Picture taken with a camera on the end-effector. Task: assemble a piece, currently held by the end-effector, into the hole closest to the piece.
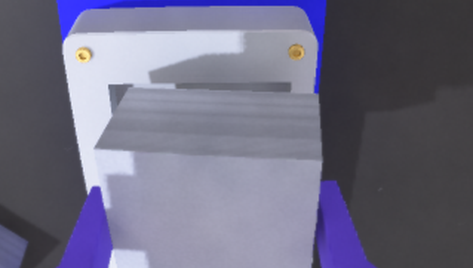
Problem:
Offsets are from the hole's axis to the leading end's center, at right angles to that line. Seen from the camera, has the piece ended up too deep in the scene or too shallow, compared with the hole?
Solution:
Too shallow
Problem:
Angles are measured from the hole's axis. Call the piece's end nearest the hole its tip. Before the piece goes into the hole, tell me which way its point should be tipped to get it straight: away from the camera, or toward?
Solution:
Toward
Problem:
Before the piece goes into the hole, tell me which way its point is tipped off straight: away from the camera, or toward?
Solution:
Away
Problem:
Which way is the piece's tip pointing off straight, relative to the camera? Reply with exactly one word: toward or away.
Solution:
away
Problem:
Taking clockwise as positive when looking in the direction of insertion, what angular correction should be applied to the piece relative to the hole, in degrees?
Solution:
1.5°
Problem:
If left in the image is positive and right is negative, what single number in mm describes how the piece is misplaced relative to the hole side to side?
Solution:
-6 mm
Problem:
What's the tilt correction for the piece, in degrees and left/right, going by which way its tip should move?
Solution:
8.1° left
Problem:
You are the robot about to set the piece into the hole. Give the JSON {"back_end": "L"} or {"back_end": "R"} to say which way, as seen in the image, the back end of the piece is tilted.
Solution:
{"back_end": "L"}
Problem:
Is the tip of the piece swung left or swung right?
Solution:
It's swung right.
